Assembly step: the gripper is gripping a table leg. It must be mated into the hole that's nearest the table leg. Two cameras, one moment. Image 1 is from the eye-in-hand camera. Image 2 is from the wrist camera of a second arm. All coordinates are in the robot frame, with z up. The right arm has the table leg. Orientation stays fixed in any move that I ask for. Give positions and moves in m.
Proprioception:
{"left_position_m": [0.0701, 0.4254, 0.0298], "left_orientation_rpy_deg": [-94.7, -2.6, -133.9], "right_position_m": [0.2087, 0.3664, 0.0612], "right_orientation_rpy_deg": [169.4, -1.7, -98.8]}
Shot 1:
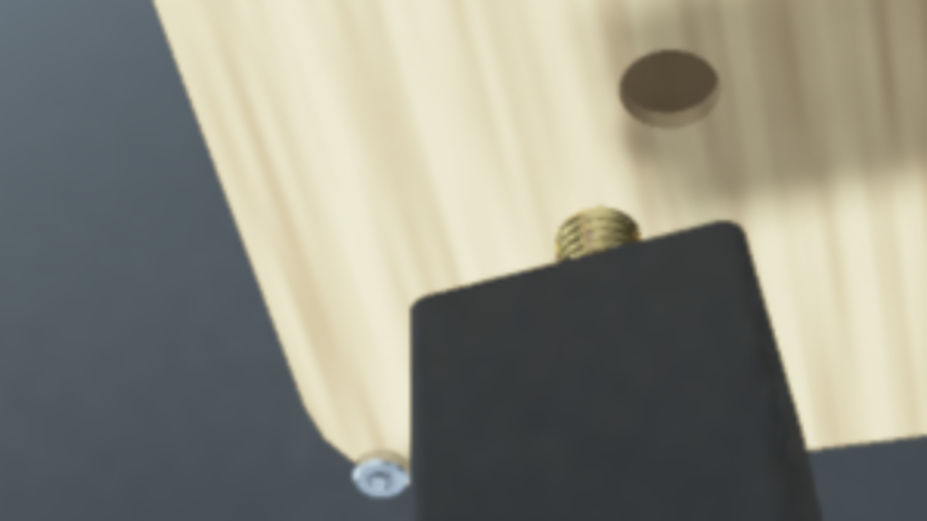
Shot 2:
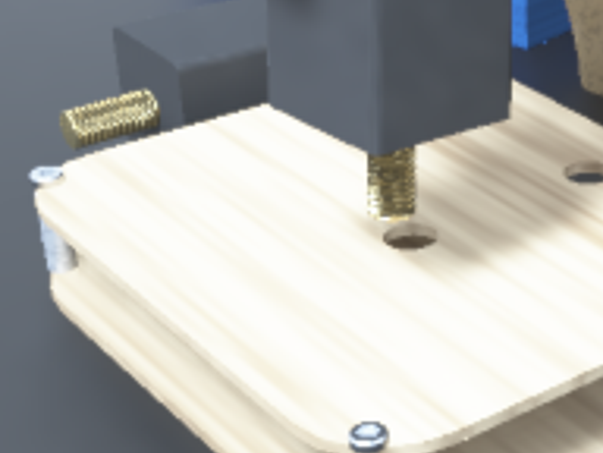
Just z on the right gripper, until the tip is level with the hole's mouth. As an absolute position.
[0.2087, 0.3664, 0.0509]

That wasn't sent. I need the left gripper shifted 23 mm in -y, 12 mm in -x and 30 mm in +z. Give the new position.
[0.0581, 0.4024, 0.0598]
